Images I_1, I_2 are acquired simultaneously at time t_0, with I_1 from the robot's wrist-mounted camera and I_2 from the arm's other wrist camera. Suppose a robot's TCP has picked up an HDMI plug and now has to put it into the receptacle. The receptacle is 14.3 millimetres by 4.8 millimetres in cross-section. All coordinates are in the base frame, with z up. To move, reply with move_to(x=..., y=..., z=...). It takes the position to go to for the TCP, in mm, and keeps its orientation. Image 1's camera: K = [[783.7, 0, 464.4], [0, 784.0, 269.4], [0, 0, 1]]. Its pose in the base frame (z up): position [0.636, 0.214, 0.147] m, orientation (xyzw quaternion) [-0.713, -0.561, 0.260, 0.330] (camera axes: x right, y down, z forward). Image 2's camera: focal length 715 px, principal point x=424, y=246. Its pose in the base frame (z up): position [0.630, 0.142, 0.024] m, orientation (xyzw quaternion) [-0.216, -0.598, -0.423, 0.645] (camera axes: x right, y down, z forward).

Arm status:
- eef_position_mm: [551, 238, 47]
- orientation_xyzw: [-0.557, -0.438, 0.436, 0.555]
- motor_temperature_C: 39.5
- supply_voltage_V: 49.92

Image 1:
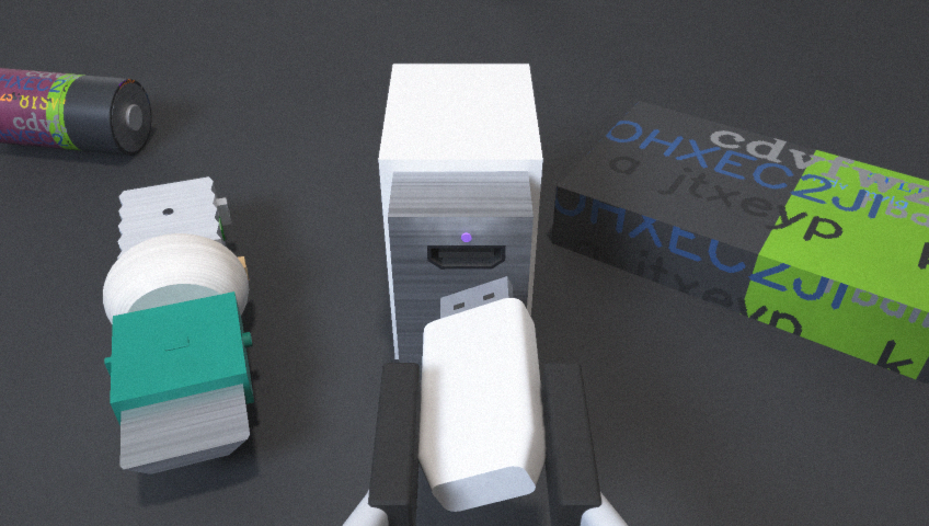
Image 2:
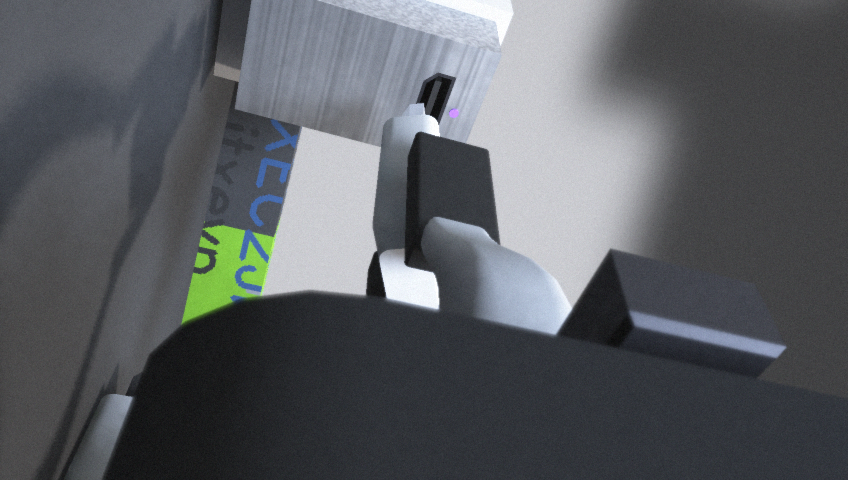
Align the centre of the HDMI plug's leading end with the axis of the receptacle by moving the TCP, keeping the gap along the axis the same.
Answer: move_to(x=550, y=236, z=49)
